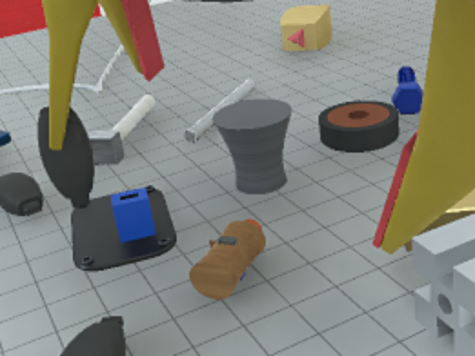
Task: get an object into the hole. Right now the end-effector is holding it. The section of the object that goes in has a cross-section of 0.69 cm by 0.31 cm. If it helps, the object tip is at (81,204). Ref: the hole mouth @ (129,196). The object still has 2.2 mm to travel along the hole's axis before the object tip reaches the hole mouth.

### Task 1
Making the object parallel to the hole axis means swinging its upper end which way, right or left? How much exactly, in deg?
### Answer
right, 2 degrees

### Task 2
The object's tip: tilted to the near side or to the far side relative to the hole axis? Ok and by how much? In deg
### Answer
far side, 2 degrees

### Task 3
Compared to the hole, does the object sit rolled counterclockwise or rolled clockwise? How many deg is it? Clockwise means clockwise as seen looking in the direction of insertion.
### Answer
Can't tell exactly from this view: probably between 19 degrees clockwise and 27 degrees counterclockwise. I'd look again from closer, or from another side.

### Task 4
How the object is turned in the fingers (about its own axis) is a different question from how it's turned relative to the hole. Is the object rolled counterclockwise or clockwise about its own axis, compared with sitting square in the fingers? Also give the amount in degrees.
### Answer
Hard to tell from this view: probably between 9 degrees clockwise and 37 degrees counterclockwise. A closer look or another angle would help.

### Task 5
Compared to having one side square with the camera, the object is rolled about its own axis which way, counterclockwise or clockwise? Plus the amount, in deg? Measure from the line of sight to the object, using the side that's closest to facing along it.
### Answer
Unclear from this view: somewhere between 27 degrees clockwise and 19 degrees counterclockwise. A closer look or another angle would help.

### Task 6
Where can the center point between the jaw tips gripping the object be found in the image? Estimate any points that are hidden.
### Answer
(56,139)

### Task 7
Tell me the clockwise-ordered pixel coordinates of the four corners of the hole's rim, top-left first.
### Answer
(119,196), (137,192), (138,196), (120,200)

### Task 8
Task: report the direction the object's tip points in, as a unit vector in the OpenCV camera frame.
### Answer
[0.13, 0.89, 0.43]

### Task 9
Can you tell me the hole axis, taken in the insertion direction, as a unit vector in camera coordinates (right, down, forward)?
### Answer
[0.12, 0.91, 0.40]

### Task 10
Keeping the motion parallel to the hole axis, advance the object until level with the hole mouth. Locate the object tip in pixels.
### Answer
(82,209)

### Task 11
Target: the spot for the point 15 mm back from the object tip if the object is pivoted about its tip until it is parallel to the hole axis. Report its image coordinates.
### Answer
(73,170)
